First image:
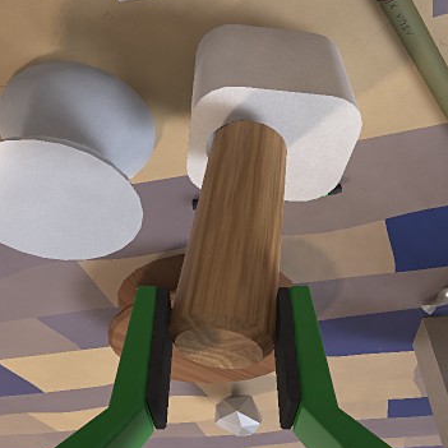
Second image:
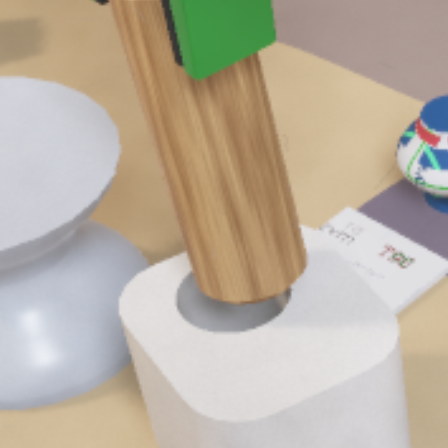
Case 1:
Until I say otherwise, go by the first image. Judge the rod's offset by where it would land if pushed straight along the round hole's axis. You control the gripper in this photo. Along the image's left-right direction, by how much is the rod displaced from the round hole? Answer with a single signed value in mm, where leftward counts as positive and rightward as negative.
-2.0 mm
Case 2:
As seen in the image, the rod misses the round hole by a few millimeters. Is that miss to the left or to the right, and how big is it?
To the right, 2.0 mm
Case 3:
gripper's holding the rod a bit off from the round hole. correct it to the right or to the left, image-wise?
to the left
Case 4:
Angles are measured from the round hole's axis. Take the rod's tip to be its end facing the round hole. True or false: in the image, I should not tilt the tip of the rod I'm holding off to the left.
False
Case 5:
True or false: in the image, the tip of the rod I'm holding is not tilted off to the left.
True
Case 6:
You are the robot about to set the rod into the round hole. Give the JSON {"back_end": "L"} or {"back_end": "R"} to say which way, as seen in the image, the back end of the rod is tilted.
{"back_end": "L"}
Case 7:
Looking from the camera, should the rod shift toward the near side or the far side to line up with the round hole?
Far side
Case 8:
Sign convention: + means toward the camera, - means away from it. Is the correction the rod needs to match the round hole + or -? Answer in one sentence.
The correction is -.
